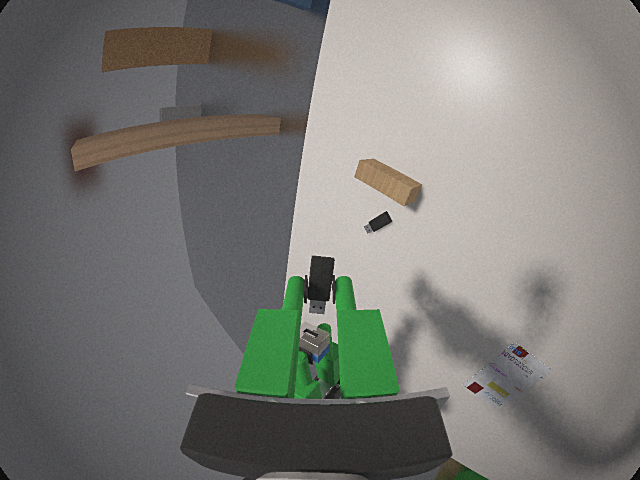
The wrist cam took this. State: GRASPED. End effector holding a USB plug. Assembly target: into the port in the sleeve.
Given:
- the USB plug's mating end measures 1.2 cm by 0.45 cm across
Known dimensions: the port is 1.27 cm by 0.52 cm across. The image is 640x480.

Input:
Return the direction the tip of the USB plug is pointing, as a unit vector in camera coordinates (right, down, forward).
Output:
[-0.11, 0.97, 0.24]
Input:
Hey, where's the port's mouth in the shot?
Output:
(311, 333)
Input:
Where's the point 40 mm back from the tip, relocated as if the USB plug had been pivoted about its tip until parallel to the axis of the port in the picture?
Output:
(315, 268)
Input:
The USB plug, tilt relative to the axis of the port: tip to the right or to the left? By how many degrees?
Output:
left, 7 degrees
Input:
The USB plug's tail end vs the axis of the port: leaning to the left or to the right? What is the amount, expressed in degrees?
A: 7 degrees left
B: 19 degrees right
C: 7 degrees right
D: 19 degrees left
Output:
C
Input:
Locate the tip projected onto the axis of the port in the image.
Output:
(310, 315)
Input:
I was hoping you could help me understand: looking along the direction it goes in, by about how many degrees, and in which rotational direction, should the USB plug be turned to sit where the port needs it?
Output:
33° clockwise
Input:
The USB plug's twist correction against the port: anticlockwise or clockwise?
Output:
The twist correction is clockwise.
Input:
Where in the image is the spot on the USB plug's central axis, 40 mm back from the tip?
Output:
(322, 263)
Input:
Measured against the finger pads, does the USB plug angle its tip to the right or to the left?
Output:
left
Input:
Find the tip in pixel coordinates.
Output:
(316, 312)
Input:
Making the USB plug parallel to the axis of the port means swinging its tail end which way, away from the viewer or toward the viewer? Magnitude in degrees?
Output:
toward, 11 degrees
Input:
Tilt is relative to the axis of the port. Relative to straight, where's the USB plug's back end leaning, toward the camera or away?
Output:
It's leaning away from the camera.
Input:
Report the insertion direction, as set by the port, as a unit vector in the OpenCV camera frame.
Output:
[0.01, 0.90, 0.43]
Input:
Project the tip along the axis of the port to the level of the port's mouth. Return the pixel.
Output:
(317, 330)
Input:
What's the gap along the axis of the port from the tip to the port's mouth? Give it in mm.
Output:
20.0 mm
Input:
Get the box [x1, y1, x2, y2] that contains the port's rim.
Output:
[302, 328, 319, 338]
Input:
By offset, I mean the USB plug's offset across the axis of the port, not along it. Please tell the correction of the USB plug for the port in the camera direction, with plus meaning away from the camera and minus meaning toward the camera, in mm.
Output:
-3.4 mm
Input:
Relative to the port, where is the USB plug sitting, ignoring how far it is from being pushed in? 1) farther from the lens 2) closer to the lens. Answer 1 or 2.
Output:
1
